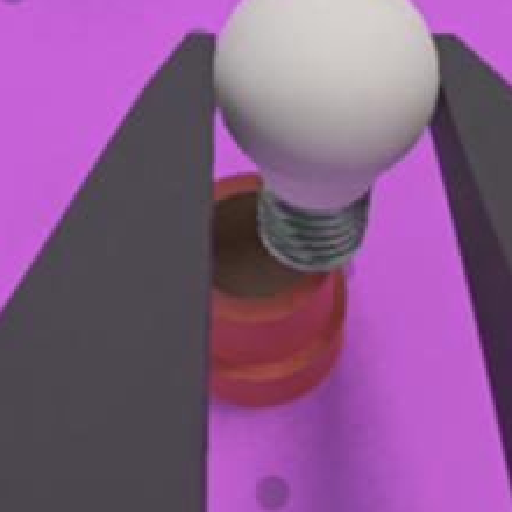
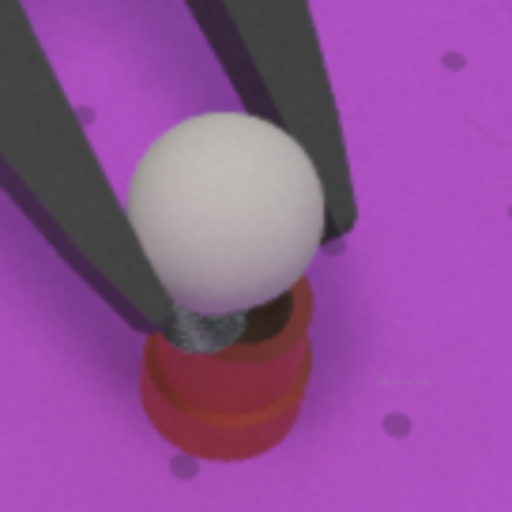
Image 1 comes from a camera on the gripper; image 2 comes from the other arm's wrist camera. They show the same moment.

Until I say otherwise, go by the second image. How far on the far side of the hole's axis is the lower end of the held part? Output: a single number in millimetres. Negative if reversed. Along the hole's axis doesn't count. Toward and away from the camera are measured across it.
-6
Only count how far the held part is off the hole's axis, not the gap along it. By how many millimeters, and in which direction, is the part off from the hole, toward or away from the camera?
6 mm toward the camera
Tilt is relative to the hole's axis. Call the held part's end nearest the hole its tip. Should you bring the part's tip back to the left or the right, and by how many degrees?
The right, 3°
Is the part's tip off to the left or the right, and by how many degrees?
The left, 3°
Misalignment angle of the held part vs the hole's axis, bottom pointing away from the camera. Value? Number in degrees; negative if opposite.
7
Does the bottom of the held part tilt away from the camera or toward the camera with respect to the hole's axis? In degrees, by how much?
away, 7°
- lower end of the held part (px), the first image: (312, 227)
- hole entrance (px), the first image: (252, 243)
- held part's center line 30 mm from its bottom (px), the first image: (325, 73)
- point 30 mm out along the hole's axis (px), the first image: (242, 122)
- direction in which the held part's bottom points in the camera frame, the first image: [0.00, 0.67, 0.74]
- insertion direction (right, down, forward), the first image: [0.05, 0.57, 0.82]
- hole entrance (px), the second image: (239, 298)
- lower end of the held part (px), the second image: (198, 311)
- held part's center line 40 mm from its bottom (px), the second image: (236, 169)
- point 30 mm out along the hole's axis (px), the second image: (265, 172)
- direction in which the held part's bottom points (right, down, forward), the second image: [-0.03, 0.40, 0.91]
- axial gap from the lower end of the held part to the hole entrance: 3 mm
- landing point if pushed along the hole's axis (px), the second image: (196, 323)
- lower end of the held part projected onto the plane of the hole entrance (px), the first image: (312, 239)
